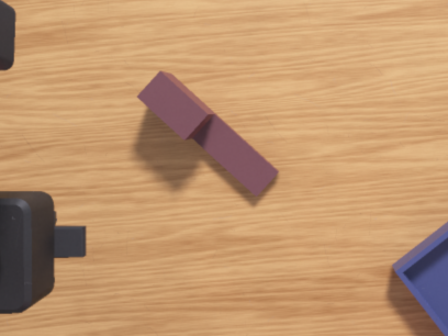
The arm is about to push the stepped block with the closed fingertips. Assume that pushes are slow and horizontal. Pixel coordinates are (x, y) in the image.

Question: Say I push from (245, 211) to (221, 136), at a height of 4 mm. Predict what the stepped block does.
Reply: It slides, and turns counterclockwise by about 25° (seen from above).
